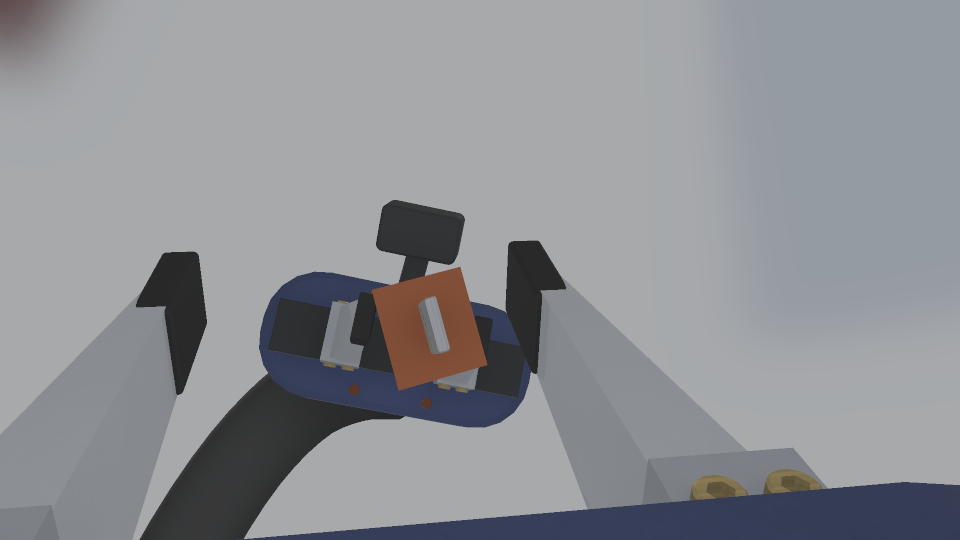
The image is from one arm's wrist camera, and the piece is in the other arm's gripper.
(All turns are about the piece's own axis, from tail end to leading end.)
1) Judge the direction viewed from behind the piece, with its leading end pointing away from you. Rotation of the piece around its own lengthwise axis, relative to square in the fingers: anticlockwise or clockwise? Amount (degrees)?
27 deg clockwise
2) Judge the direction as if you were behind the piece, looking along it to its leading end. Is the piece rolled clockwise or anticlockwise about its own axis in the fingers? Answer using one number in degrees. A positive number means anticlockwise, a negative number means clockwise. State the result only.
-27
